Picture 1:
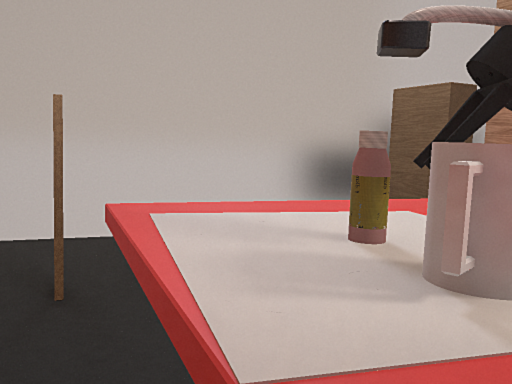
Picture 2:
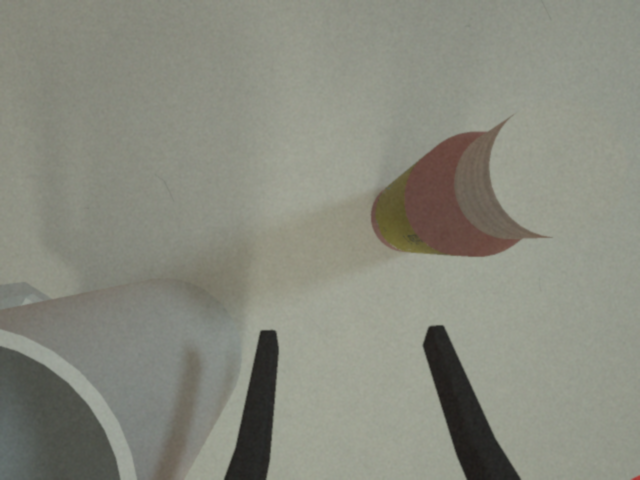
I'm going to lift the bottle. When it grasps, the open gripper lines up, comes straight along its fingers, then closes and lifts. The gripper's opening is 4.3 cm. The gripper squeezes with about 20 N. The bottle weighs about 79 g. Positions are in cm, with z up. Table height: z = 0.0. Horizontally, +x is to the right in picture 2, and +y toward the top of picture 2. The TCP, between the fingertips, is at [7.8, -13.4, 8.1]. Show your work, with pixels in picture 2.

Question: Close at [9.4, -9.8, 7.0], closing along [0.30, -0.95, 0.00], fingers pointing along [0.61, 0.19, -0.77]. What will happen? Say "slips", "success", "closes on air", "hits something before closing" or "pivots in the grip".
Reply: Open fingertips: [376, 155] and [416, 281]
Their height above the table: 7.0 cm
Way in: clear.
Between the pads: nothing. They close 0.1 cm to the side of it.
Answer: closes on air
